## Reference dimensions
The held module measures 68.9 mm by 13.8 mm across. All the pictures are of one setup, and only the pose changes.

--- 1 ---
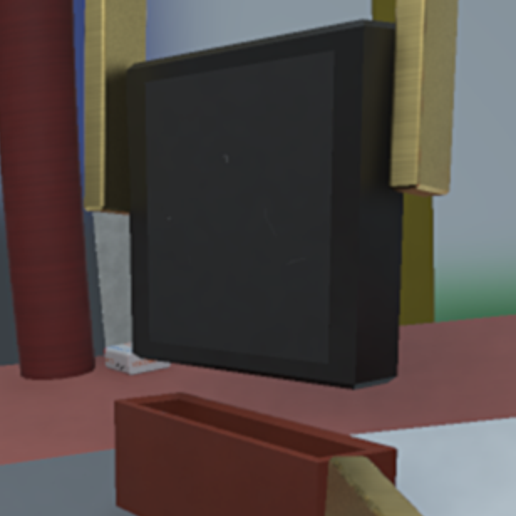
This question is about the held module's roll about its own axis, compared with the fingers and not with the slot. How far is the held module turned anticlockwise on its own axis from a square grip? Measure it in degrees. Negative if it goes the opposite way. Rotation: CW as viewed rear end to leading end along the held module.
-14

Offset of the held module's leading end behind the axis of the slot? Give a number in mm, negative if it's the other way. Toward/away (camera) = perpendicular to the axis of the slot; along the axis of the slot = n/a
12.3

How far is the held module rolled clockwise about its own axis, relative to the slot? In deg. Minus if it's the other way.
-9
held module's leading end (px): (252, 370)
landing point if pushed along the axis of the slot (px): (251, 409)

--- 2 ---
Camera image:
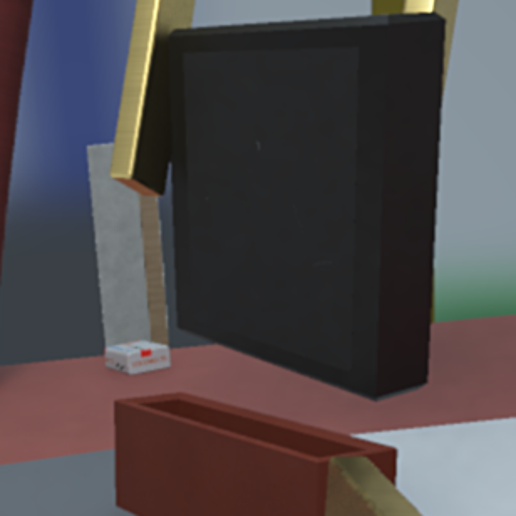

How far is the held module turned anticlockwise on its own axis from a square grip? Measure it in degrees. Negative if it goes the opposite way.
-29

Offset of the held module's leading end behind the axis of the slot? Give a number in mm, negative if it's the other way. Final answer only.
9.0

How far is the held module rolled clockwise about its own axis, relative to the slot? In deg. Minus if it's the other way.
0
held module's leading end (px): (288, 358)
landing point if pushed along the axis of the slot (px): (287, 413)

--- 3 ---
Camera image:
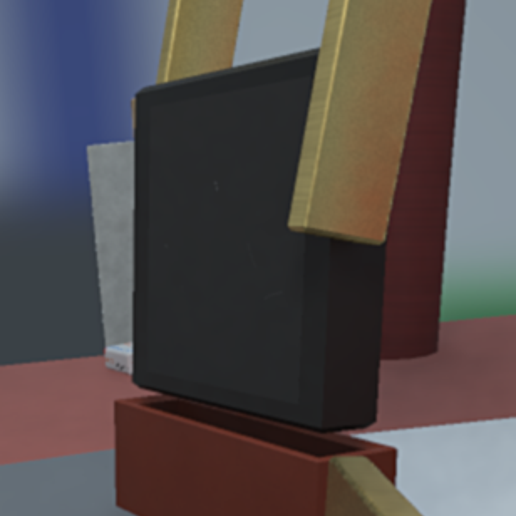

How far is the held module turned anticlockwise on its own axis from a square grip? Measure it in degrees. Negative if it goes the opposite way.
10

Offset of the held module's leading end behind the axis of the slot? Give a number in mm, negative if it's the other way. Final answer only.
0.0

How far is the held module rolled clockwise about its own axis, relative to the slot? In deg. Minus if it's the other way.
0
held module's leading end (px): (239, 406)
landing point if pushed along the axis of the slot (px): (239, 420)

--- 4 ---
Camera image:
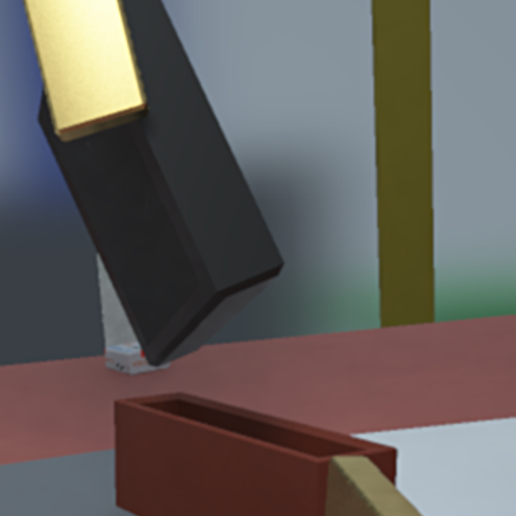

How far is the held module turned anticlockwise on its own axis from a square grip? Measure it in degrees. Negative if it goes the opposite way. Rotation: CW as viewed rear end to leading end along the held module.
19

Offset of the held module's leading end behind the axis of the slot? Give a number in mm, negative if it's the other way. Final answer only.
-3.8

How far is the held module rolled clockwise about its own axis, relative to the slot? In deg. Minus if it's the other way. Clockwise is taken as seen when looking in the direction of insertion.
17
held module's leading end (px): (209, 328)
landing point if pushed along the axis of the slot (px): (208, 423)

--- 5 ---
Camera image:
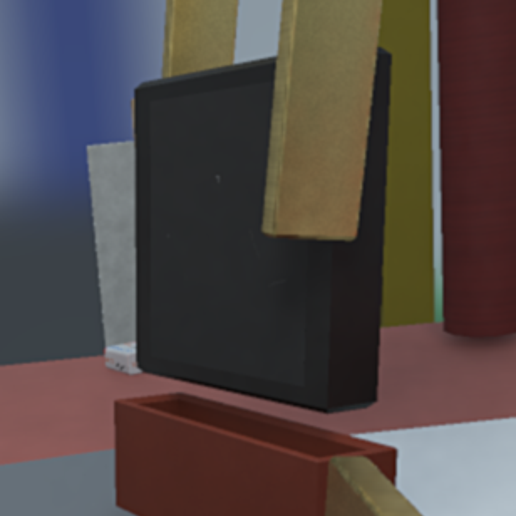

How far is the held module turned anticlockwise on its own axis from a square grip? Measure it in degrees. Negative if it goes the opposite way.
18

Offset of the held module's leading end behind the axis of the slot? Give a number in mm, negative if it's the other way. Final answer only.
12.0

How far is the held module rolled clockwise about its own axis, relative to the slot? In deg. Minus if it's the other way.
-2
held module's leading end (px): (243, 388)
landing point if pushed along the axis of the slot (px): (243, 409)

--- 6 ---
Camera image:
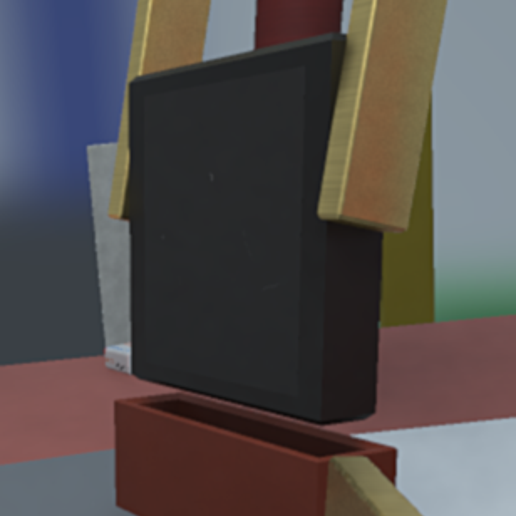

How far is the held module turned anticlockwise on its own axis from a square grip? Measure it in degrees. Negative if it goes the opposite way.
0

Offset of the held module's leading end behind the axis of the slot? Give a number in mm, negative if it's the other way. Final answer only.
0.0

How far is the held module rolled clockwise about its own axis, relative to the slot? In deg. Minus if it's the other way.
0
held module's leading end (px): (239, 397)
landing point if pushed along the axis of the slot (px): (238, 420)
